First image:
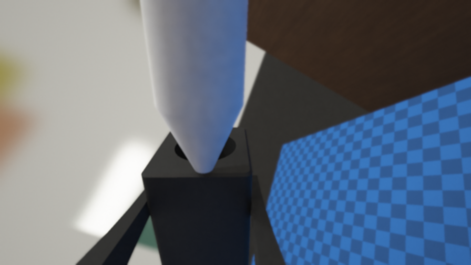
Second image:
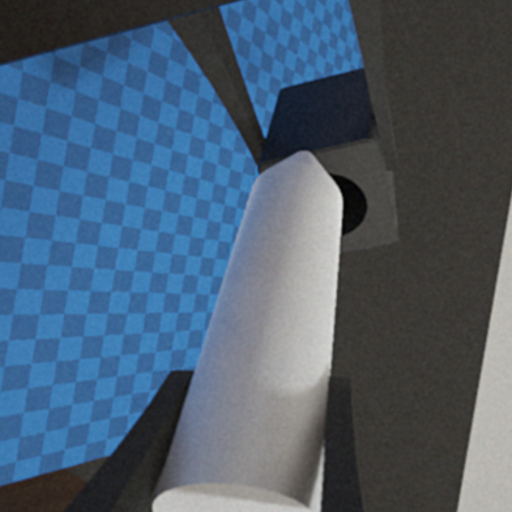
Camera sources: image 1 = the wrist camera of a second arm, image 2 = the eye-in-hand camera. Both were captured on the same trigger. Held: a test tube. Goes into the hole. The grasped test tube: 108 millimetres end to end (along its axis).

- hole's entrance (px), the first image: (205, 145)
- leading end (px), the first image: (204, 167)
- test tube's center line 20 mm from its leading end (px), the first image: (201, 112)
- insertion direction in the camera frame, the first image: [0.00, 0.91, 0.41]
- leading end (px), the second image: (304, 159)
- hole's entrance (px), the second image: (328, 207)
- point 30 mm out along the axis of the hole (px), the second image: (323, 265)
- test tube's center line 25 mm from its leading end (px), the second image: (295, 206)
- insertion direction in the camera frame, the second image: [0.03, -0.66, 0.75]
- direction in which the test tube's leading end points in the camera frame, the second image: [0.05, -0.67, 0.74]
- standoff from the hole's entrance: 2.3 mm
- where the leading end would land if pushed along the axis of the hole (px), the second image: (305, 156)
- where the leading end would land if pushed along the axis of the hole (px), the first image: (204, 173)
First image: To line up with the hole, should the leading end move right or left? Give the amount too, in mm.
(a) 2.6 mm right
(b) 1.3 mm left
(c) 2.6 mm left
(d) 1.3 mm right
d
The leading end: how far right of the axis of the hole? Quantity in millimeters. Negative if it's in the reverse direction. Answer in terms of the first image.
-1.3
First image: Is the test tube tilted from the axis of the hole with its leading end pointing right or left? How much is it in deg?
1.3° left
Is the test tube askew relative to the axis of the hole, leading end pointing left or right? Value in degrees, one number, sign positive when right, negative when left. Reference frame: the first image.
-1.3
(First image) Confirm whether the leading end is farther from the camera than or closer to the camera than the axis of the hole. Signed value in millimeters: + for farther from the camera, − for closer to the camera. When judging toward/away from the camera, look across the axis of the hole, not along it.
-20.8
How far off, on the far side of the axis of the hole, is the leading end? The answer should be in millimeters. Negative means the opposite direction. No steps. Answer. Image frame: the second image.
-18.5
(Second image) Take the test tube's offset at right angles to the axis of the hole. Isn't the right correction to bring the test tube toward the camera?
No
